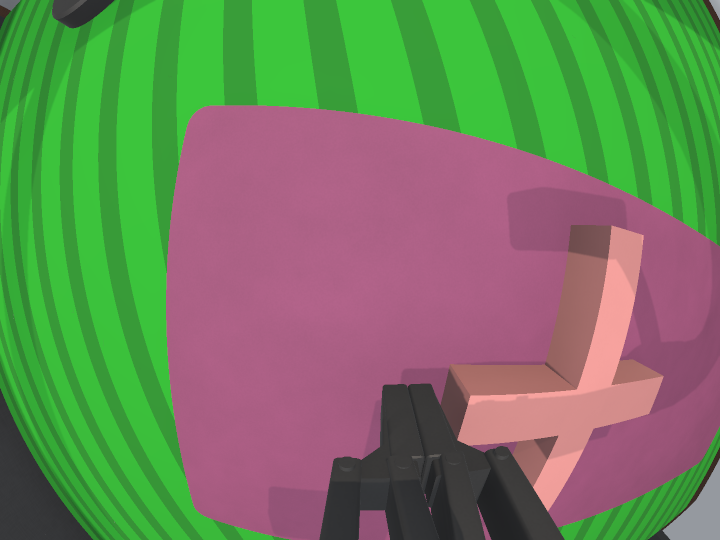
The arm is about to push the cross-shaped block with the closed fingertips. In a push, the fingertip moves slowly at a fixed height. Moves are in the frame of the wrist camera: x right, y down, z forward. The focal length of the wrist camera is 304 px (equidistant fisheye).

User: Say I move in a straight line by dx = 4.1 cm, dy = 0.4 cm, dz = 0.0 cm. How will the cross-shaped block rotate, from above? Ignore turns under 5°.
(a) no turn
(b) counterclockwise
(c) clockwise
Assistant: a

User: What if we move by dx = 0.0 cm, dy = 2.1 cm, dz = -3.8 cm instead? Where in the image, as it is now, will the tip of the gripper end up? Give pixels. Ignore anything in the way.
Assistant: (417, 502)

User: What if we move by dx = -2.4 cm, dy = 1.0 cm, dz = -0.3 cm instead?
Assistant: (346, 428)

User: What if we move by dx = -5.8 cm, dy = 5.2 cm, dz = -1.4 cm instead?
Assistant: (269, 510)

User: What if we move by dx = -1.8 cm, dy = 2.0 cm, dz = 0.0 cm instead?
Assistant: (360, 443)
